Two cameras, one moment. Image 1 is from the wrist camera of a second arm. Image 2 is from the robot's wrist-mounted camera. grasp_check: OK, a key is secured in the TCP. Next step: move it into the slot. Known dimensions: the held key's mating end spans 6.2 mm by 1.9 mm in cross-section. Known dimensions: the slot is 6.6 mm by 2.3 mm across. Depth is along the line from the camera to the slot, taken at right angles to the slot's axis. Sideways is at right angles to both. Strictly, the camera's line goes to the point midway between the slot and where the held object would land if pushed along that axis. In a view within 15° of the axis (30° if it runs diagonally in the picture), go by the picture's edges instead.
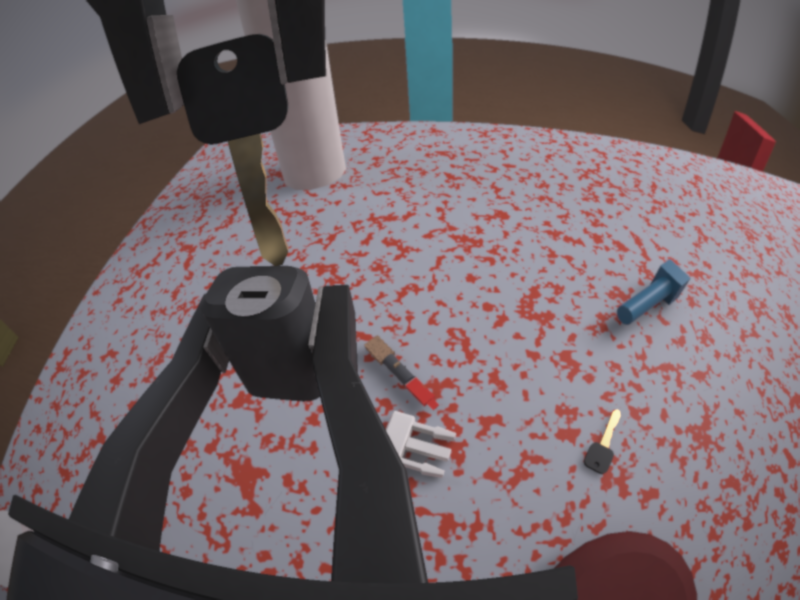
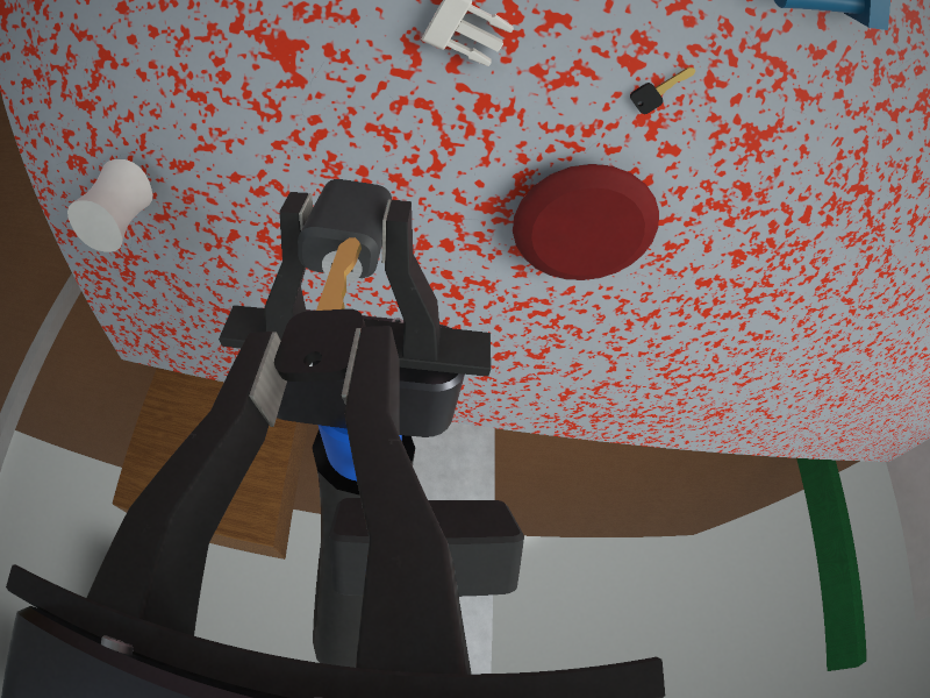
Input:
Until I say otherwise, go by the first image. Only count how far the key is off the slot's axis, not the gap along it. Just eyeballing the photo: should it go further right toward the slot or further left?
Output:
It should go further left.
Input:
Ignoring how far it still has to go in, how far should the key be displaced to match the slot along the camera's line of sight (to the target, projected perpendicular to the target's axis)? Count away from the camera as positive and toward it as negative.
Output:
-7 mm
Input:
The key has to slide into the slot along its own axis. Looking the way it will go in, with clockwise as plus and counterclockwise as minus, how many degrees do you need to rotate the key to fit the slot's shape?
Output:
+16°
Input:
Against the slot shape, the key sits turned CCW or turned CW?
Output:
CCW
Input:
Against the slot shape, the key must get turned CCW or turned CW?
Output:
CW
